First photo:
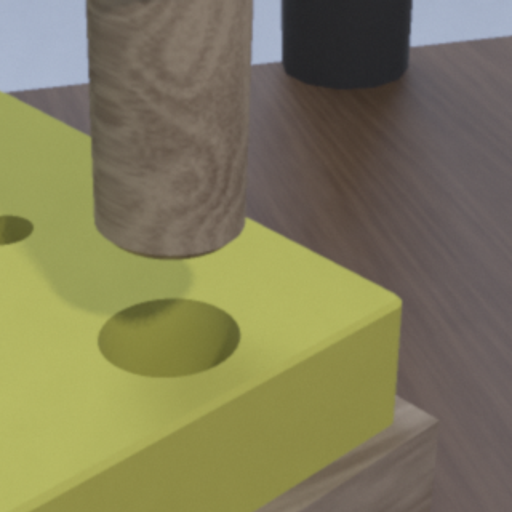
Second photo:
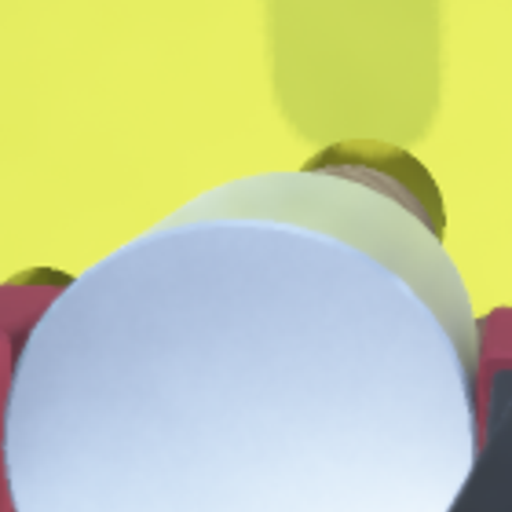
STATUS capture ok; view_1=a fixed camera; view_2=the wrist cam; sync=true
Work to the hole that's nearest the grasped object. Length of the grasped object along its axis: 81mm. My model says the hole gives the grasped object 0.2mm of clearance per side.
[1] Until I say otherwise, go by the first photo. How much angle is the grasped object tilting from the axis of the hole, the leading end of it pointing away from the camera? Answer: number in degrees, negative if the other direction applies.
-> -1
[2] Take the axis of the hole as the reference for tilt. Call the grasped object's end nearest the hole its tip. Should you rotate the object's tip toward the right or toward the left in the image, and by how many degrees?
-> Toward the right, 3°
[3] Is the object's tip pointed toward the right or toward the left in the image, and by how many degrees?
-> Toward the left, 3°
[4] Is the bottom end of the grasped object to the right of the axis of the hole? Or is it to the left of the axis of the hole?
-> Right
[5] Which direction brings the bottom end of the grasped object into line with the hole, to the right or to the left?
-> Left
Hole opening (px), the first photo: [169, 336]
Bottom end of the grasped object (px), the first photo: [170, 228]
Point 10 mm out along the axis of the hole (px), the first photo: [166, 291]
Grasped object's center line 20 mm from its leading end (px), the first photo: [170, 124]
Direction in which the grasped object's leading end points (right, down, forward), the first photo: [-0.06, 0.82, 0.57]
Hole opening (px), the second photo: [364, 219]
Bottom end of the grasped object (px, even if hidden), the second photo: [348, 253]
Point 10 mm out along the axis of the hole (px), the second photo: [355, 230]
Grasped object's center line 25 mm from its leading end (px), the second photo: [327, 292]
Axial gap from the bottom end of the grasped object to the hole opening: 23.6 mm
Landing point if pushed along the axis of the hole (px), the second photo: [370, 225]
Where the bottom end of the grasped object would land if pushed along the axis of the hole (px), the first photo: [176, 337]
